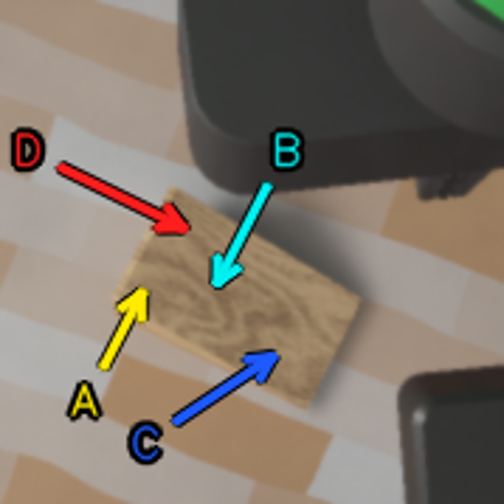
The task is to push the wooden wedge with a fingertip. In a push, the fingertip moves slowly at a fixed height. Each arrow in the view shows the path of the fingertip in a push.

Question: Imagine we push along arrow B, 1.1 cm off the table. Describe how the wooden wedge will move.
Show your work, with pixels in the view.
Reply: The push goes from (267, 186) to (217, 283).
In the view, it goes mostly down.
The center of mass is at (212, 289).
The push's line passes through the center of mass.
Pushing down, through the center of mass, slides it with almost no turn.
Answer: It slides along with almost no turn.
